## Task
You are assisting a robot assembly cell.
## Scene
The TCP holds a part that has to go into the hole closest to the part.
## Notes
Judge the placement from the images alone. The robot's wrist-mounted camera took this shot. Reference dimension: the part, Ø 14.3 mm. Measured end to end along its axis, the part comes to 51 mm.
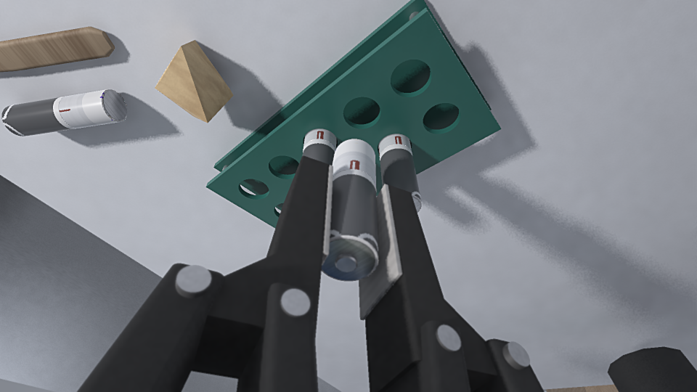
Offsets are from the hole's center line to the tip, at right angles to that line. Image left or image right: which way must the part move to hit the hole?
Image right
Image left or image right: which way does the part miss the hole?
Image left
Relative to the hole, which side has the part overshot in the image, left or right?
Left
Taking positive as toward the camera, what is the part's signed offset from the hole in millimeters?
+2.6 mm
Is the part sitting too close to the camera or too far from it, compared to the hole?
Too close
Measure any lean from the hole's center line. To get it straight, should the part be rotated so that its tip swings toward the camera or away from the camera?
Toward the camera
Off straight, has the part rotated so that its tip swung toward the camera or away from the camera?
Away from the camera
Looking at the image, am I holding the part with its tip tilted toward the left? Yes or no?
No
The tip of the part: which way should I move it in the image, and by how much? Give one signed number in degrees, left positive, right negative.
2°
